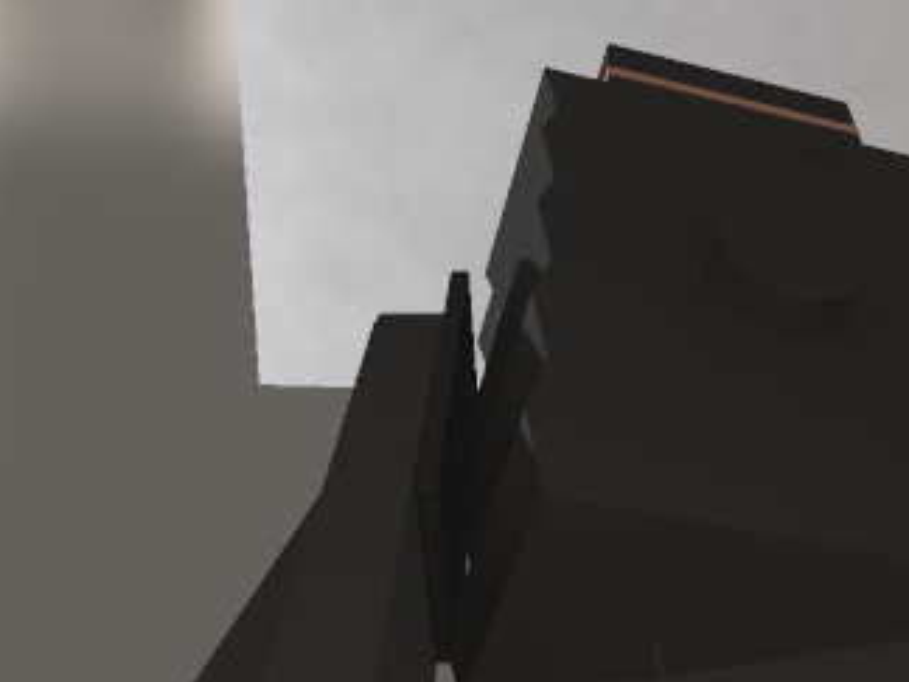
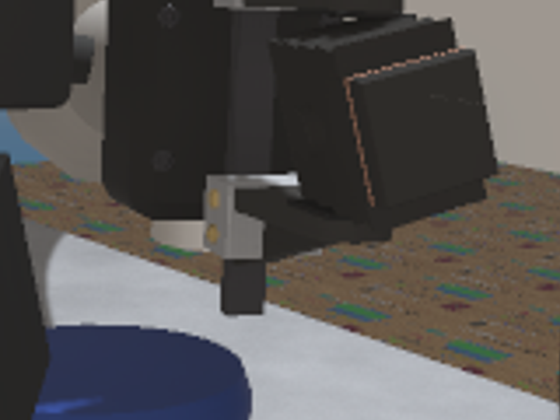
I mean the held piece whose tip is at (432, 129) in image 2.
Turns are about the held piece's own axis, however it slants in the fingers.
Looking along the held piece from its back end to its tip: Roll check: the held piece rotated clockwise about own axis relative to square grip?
yes

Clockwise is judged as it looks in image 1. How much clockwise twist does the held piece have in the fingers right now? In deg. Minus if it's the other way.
15

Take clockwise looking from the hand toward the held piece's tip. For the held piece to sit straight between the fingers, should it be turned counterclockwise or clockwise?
counterclockwise

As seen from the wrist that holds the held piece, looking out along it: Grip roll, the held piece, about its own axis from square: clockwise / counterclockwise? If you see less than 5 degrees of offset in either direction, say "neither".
clockwise
